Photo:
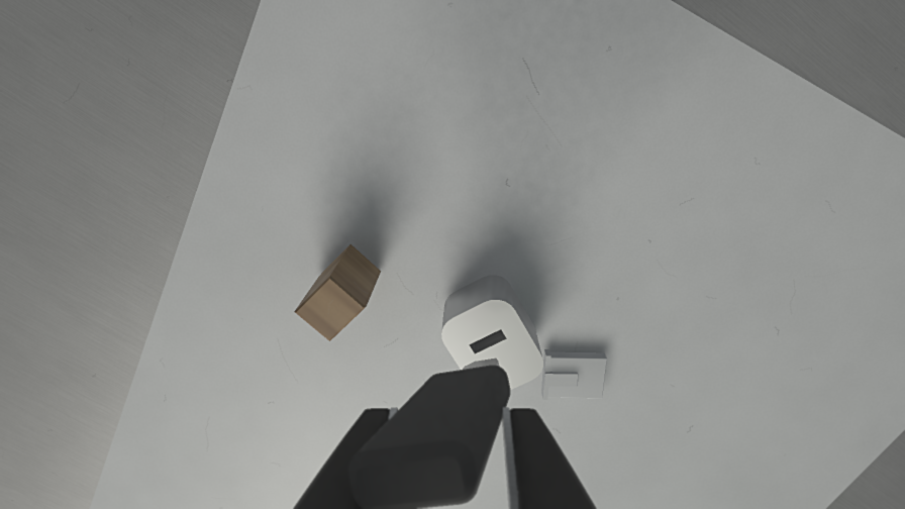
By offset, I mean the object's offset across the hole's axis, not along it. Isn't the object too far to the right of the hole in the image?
No

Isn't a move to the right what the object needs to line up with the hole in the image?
Yes

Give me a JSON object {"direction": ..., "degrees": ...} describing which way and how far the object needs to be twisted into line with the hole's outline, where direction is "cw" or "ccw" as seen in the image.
{"direction": "ccw", "degrees": 16}

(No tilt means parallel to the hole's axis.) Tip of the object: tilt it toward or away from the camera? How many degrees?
Toward, 19°

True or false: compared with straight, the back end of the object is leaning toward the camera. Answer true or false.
true

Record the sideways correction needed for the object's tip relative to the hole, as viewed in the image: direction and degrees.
Left, 9°

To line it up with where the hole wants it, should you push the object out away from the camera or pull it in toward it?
Push out

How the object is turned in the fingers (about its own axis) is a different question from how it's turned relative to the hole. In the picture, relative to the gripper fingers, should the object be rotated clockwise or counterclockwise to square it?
It should be rotated clockwise.

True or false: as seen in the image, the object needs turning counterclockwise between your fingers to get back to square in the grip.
False
